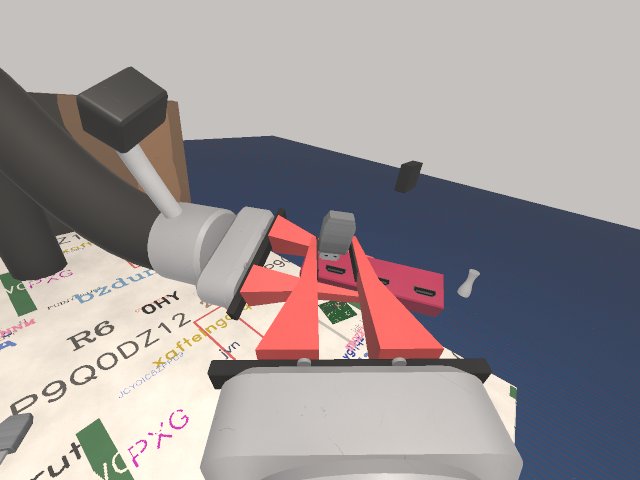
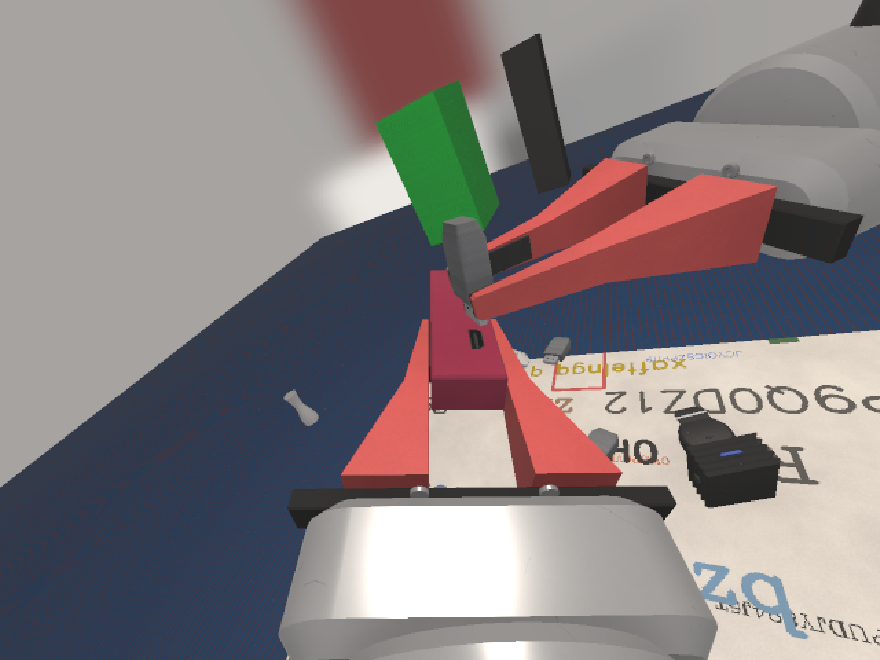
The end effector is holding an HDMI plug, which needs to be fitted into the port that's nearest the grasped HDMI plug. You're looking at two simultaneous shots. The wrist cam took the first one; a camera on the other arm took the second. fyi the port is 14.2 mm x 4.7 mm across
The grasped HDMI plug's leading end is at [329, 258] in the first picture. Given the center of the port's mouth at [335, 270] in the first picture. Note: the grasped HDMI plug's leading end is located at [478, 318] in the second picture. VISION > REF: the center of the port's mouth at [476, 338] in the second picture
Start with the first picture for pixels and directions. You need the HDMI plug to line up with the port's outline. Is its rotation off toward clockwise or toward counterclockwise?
It's off toward counterclockwise.
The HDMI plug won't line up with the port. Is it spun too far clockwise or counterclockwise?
It's spun 16° too far counterclockwise.
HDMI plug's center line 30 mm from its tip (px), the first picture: [339, 224]
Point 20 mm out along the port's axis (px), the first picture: [337, 254]
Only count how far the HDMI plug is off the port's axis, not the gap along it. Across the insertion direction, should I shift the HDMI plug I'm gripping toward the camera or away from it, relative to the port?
I should shift it toward the camera.
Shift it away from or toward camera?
Toward
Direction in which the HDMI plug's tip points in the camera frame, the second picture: [0.23, 0.87, 0.43]
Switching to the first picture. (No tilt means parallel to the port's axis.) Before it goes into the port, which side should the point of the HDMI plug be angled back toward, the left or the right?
It should be angled back toward the right.
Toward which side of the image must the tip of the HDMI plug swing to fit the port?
Right
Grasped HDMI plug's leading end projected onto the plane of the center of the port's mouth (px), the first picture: [328, 267]
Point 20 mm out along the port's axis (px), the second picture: [479, 294]
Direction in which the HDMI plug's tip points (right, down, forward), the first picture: [-0.18, 0.73, 0.66]
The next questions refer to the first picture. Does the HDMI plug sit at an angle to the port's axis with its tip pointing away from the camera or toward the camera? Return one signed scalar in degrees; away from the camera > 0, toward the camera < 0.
-12
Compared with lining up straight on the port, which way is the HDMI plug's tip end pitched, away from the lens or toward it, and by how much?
Toward the lens, 12°
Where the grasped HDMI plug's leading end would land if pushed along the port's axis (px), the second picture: [476, 346]
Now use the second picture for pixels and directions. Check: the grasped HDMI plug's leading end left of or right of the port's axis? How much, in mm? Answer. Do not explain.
Right, 0.3 mm
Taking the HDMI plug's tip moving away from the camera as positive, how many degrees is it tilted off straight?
-4°
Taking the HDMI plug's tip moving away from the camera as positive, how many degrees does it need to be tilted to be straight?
4°
